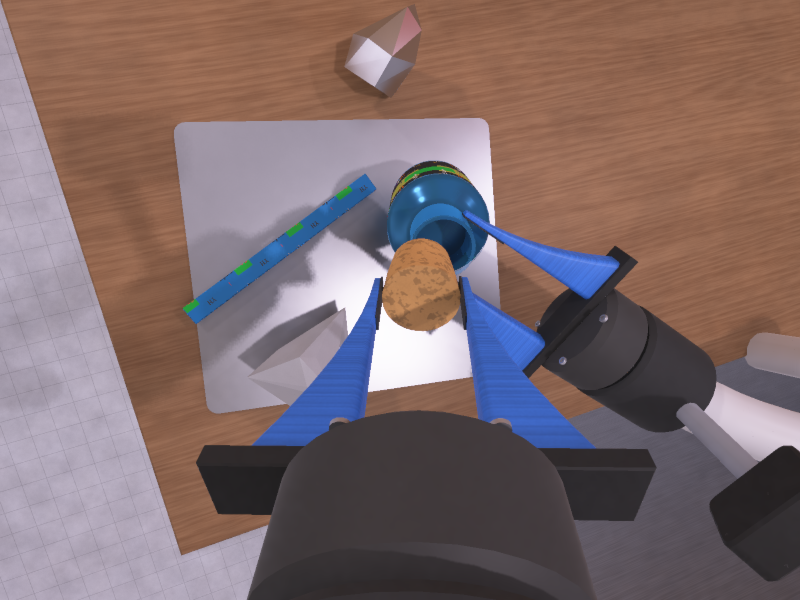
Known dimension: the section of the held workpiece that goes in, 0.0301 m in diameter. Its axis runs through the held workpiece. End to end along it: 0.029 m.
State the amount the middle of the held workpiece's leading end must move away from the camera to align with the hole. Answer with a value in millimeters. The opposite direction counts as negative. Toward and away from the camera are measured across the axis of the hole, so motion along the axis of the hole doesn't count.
3.6

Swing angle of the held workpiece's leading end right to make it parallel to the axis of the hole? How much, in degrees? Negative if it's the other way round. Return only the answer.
-3

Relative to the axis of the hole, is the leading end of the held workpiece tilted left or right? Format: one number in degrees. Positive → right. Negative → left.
3

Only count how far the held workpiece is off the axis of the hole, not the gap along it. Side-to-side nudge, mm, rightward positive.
11.7 mm

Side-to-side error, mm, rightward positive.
-11.7 mm

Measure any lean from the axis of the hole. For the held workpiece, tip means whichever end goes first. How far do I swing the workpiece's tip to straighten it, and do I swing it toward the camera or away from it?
10°, away from the camera

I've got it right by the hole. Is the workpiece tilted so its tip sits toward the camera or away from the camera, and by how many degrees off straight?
Tip toward the camera, 10°

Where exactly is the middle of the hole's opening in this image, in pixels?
(443, 248)

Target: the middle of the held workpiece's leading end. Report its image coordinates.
(421, 264)

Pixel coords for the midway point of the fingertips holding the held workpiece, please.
(421, 283)

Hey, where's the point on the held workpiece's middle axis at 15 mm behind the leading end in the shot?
(421, 281)

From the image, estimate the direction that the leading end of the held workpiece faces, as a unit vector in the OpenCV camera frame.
[0.04, -0.55, 0.84]

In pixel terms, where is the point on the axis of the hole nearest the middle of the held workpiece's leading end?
(447, 268)

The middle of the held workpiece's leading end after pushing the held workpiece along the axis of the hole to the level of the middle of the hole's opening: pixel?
(419, 244)
